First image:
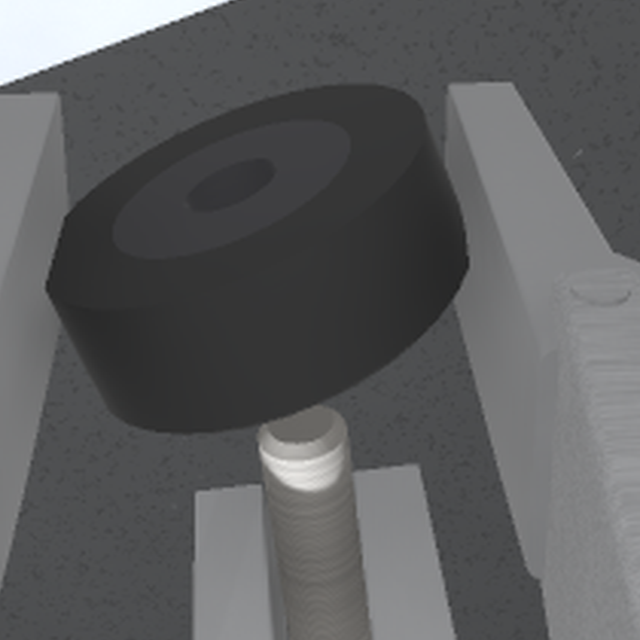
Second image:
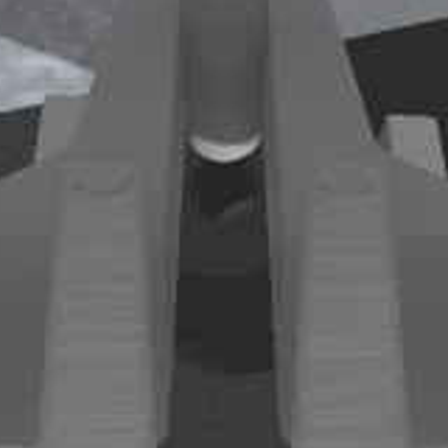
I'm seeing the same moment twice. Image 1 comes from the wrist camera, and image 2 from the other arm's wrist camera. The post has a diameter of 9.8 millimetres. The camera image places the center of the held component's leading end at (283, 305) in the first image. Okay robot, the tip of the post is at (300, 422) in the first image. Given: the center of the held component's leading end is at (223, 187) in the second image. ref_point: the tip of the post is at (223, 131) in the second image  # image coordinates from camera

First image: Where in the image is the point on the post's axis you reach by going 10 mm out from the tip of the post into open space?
(289, 344)
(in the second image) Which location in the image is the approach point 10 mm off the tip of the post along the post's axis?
(223, 170)
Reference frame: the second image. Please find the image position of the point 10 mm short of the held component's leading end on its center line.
(240, 216)
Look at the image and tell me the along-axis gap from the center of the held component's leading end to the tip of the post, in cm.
1.48
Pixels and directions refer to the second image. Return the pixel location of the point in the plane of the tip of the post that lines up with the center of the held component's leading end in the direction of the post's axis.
(223, 132)
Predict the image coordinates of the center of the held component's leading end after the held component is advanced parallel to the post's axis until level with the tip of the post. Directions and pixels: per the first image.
(300, 422)
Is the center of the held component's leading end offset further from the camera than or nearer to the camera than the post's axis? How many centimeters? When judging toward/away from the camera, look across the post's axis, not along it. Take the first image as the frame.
0.00 cm
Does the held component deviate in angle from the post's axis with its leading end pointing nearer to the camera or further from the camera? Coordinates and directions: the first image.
Nearer
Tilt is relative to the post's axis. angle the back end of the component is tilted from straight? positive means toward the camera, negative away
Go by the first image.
-3°
